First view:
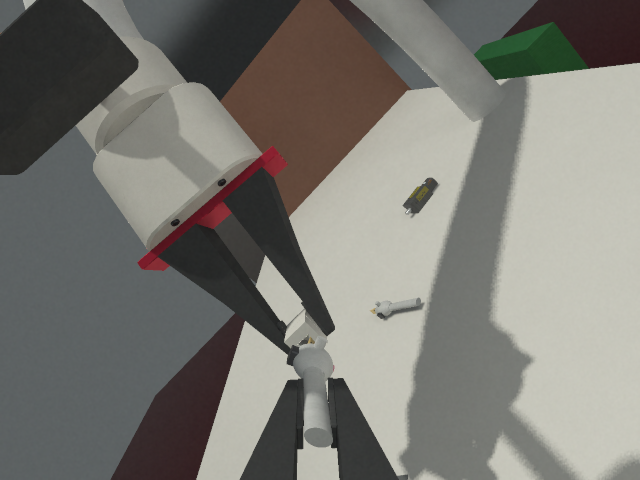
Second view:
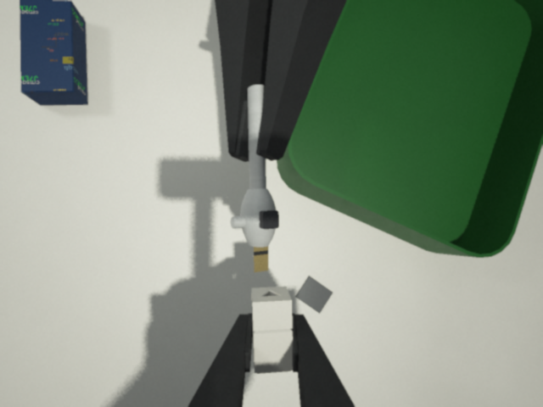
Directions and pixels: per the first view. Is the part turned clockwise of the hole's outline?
No.
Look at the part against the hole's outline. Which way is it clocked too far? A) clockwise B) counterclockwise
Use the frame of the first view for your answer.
B
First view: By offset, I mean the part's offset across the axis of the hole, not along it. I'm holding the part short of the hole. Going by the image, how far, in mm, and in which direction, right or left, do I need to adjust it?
2.7 mm, left
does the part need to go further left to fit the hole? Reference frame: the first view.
yes
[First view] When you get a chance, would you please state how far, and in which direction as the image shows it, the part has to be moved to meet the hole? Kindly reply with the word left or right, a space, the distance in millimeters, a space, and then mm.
left 2.7 mm
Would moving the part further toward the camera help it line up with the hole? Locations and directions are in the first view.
No
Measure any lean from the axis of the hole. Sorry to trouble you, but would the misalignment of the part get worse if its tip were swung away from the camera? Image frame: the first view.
No
